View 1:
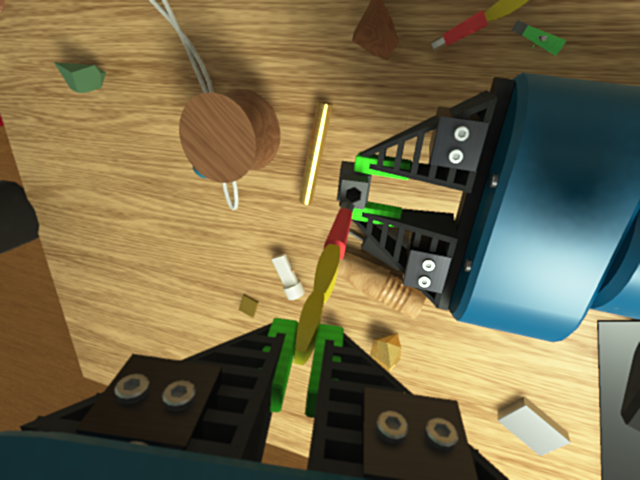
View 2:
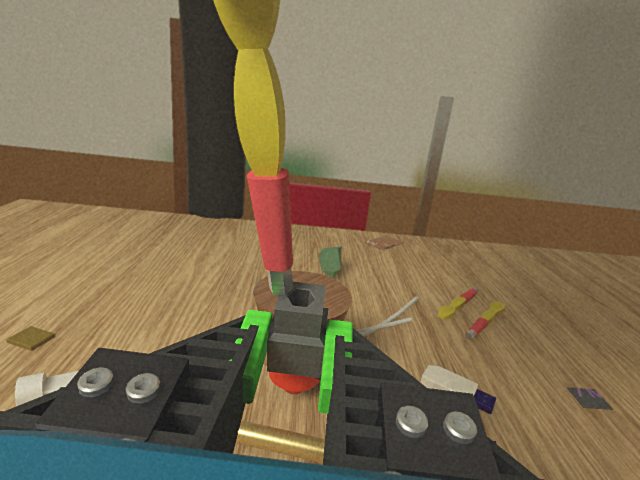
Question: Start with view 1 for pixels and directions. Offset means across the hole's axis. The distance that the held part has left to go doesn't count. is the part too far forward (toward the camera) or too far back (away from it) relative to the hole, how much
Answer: too far back, 5.2 mm
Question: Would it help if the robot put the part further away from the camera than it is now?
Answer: No
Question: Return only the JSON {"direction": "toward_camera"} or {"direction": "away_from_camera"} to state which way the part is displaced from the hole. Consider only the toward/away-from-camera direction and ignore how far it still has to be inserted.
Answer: {"direction": "away_from_camera"}
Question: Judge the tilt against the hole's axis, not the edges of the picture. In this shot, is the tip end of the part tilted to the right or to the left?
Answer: It's tilted to the right.
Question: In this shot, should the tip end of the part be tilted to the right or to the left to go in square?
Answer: It should be tilted to the left.
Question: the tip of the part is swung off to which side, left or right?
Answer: right
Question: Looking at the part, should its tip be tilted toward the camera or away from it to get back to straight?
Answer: away
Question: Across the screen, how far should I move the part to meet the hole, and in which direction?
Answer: 1.7 mm to the right
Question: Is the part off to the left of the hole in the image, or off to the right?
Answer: It's off to the left.
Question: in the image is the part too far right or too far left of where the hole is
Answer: too far left
